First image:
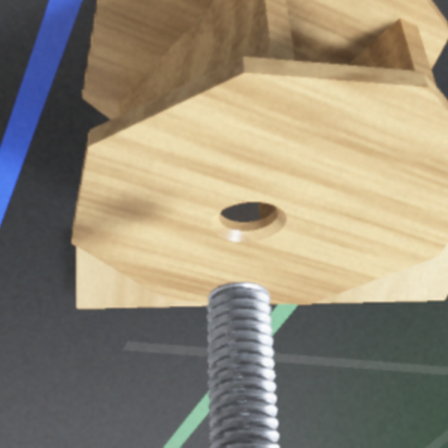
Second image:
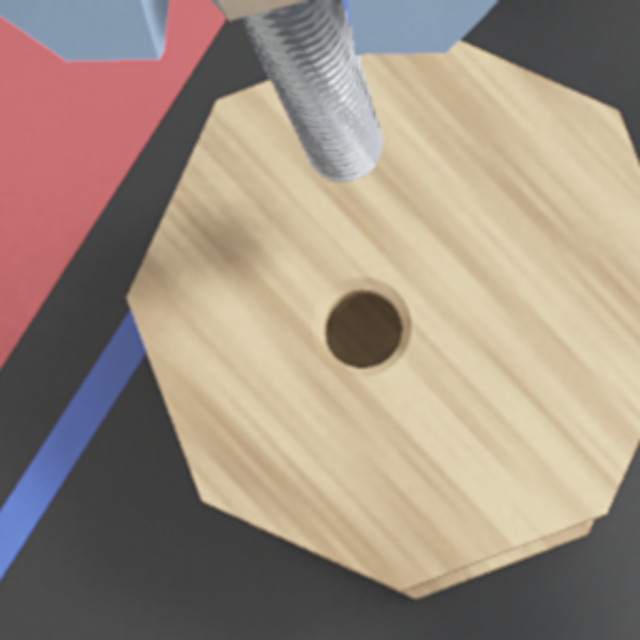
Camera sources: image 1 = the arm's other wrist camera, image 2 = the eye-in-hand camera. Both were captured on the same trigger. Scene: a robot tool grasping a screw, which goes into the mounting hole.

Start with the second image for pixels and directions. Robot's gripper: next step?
Shift the screw 3.3 mm left and 9.7 mm to the near side. Then slide it straight in.
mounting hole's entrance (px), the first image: [249, 222]
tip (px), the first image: [238, 295]
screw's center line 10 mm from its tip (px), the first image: [242, 410]
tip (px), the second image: [344, 144]
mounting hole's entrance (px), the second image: [361, 326]
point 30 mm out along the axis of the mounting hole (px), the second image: [311, 202]
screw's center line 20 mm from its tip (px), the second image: [292, 7]
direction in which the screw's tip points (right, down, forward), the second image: [0.05, 0.03, 1.00]
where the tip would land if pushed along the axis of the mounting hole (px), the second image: [362, 205]
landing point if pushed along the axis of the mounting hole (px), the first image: [229, 172]
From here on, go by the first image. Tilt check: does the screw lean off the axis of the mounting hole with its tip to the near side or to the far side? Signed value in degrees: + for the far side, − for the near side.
0
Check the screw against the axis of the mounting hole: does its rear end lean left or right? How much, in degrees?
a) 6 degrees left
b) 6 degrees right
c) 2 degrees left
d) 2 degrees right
c
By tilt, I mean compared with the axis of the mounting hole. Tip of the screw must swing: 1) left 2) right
1
